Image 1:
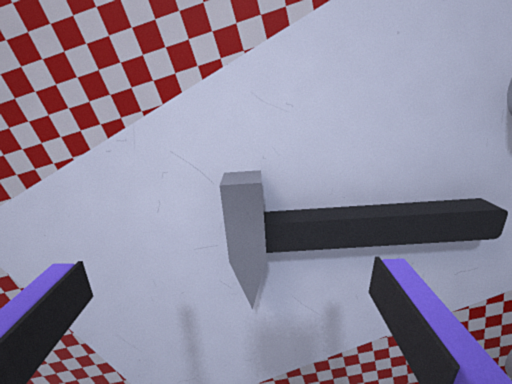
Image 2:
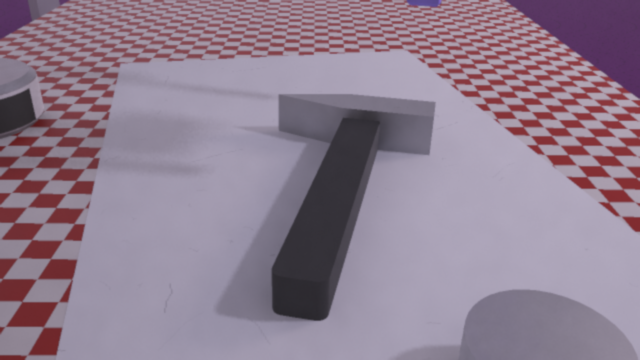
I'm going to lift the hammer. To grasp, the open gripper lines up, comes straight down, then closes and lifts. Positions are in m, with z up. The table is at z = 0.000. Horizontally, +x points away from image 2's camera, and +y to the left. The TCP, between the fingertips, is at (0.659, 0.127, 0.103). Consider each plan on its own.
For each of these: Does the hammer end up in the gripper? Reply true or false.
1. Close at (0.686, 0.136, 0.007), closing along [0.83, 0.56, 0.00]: false
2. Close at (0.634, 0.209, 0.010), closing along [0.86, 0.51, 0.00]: false
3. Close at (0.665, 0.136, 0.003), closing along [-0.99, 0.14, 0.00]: true
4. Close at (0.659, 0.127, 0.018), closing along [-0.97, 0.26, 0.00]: true
